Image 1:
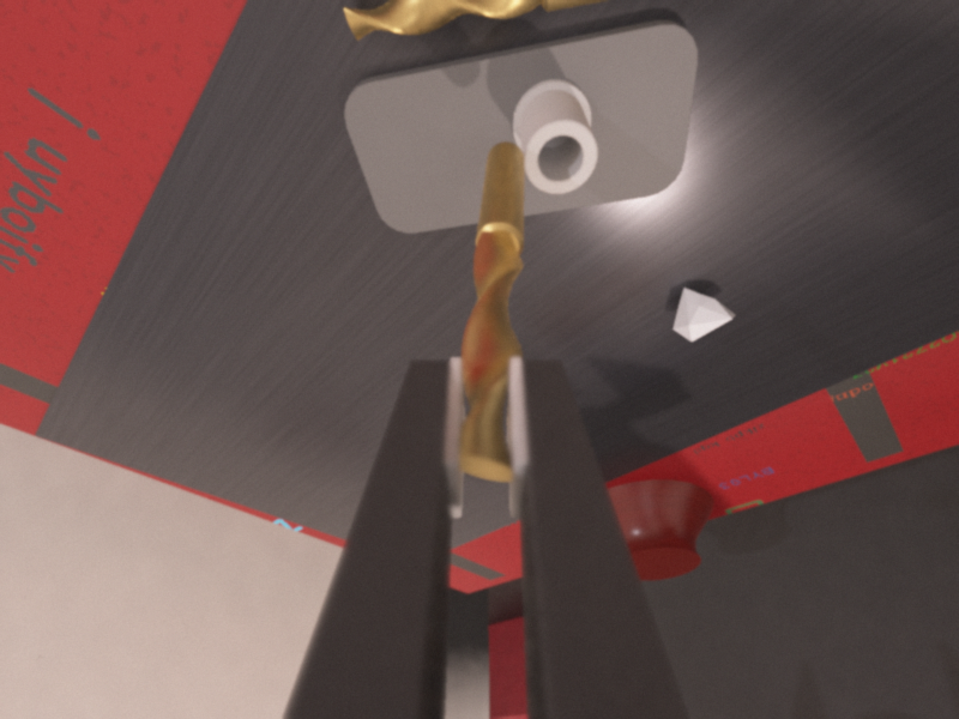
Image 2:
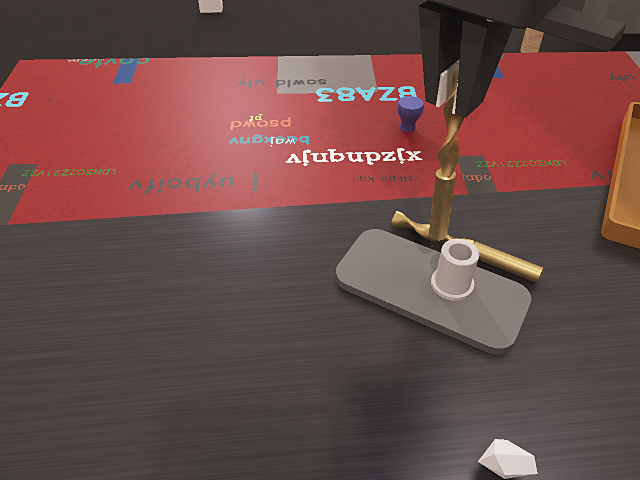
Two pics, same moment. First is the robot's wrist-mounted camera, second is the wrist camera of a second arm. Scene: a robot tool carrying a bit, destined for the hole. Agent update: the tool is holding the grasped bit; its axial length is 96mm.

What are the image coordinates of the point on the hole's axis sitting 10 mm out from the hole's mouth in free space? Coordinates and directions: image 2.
(463, 238)
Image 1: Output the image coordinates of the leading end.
(505, 159)
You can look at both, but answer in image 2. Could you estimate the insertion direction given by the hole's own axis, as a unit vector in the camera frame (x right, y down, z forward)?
[0.00, 0.70, 0.71]
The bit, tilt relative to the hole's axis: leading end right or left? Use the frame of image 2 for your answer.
Right
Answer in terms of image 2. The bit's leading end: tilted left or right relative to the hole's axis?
Right
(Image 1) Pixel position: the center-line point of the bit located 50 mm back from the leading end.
(498, 265)
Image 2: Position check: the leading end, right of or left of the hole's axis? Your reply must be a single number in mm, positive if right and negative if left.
-14
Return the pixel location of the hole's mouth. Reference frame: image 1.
(560, 159)
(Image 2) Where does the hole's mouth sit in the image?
(460, 251)
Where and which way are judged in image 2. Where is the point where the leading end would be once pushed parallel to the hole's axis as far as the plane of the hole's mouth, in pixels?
(437, 237)
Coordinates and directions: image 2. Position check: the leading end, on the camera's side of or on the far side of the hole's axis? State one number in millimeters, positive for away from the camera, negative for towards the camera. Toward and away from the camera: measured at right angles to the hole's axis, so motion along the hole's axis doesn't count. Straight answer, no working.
6
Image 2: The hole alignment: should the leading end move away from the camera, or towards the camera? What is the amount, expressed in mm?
Towards, 6 mm
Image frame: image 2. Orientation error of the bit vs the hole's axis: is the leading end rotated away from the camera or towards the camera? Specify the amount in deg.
Towards, 1 degree
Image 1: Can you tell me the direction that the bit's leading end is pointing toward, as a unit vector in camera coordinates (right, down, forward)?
[0.06, -0.73, 0.69]
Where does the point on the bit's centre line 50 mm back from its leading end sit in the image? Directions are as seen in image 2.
(447, 161)
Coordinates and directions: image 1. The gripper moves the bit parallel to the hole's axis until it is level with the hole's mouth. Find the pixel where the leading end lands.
(505, 156)
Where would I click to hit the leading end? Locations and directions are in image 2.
(437, 235)
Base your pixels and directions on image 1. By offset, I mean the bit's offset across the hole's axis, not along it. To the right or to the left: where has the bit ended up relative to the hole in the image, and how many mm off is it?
To the left, 15 mm
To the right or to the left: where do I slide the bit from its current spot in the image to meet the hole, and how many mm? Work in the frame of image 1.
To the right, 15 mm
